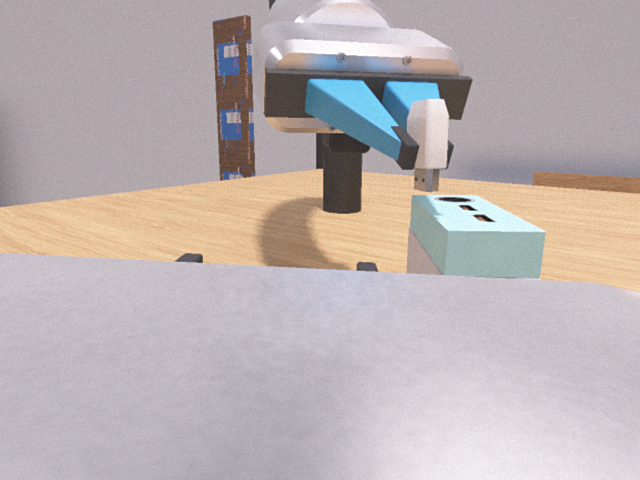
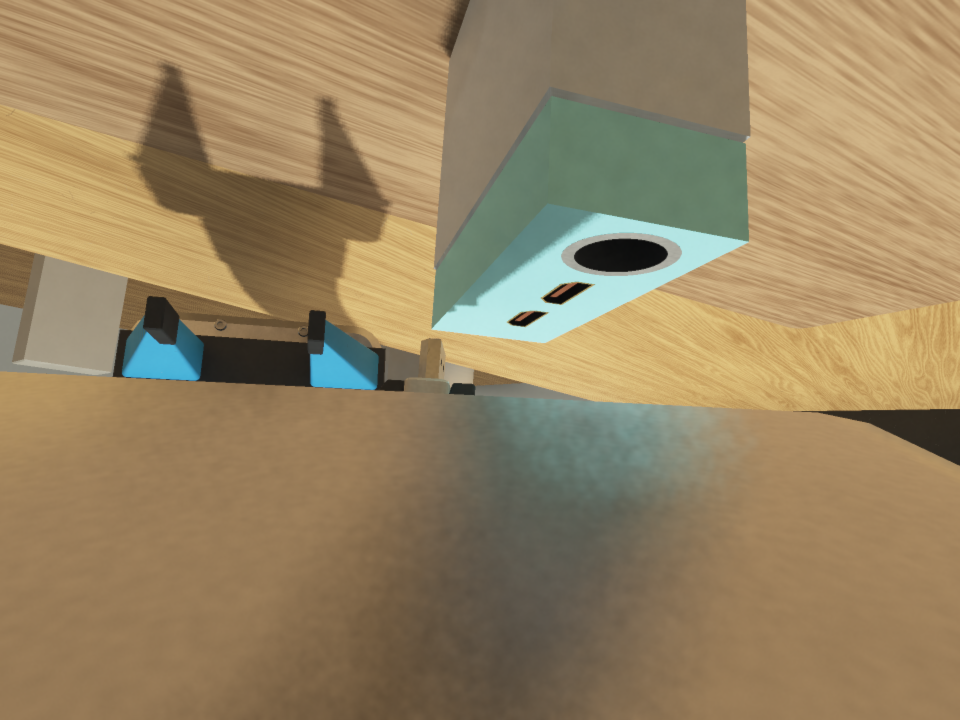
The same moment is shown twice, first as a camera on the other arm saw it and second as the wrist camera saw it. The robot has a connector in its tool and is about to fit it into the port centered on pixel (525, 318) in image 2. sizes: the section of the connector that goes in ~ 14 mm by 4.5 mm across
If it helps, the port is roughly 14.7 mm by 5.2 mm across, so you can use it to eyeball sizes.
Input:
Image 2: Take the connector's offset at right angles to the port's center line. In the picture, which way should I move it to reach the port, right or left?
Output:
right
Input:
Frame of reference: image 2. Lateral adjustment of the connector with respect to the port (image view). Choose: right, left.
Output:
Right
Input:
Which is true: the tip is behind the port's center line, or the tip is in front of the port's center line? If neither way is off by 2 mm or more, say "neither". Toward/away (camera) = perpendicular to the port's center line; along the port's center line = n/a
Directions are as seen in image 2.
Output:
In front
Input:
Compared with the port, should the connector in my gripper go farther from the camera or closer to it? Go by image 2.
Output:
It should go farther from the camera.
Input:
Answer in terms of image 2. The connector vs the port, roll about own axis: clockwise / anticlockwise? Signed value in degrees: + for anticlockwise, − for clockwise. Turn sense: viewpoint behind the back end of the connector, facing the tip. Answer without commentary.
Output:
17
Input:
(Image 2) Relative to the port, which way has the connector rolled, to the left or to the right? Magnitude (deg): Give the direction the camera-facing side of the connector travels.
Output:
17° left
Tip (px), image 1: (424, 190)
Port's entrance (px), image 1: (482, 218)
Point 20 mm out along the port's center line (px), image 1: (487, 166)
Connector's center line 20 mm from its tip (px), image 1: (426, 138)
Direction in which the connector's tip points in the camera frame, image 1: [0.01, 0.98, 0.21]
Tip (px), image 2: (433, 346)
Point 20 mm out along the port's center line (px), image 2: (521, 400)
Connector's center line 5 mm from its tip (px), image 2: (431, 368)
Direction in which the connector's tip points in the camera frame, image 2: [0.06, -0.97, 0.22]
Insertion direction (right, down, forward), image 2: [0.06, -0.98, 0.18]
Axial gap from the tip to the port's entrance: 10.0 mm
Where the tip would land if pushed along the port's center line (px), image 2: (436, 302)
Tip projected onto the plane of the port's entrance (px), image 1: (422, 215)
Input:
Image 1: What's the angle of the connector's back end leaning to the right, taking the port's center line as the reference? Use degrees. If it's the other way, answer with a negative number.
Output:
-1
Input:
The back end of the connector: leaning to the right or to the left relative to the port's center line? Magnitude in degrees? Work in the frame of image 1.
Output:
1° left
